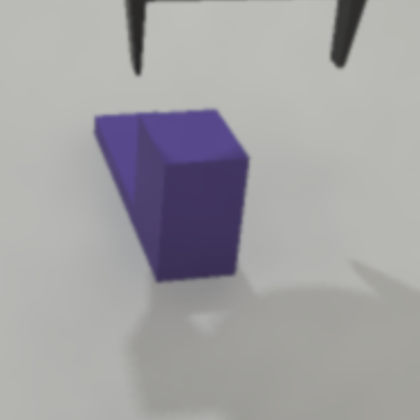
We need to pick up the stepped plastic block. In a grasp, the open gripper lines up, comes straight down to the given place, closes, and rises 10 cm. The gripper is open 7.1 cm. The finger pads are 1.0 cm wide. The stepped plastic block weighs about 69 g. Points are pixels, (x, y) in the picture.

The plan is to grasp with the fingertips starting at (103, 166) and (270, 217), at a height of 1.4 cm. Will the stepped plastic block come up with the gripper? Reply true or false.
false
